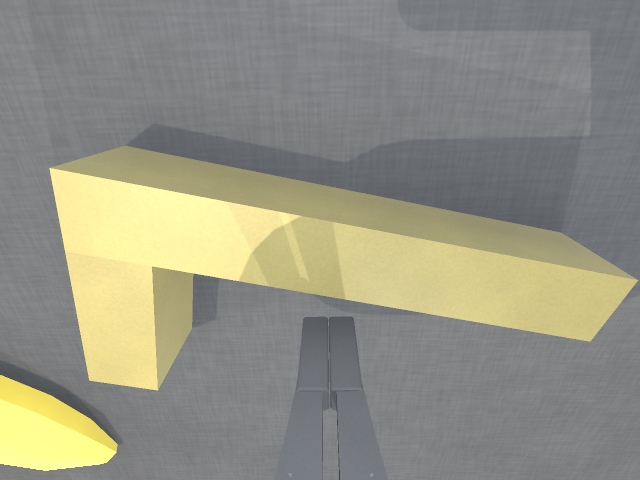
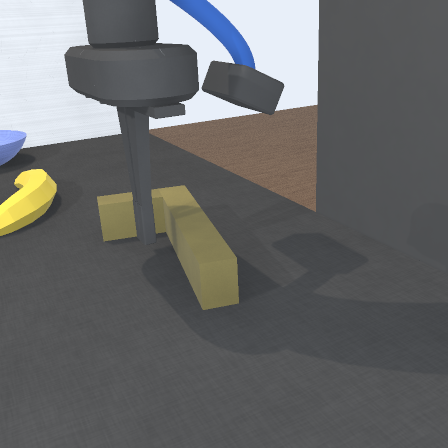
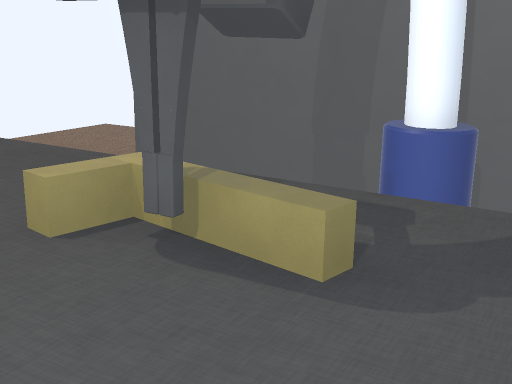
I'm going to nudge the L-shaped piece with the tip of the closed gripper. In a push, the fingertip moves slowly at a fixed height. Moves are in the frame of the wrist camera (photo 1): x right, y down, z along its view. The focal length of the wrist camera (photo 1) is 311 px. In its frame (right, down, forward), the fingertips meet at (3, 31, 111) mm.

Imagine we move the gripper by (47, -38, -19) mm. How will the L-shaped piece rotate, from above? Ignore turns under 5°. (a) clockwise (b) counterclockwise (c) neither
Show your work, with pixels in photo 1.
The push goes from (328, 325) to (489, 215).
In photo 1, it goes mostly right.
The center of mass is at (294, 256). Projected to the push's height, it's at (293, 260).
The push's line passes below the center of mass.
Pushing right, below the center of mass, turns it counterclockwise.
Answer: b
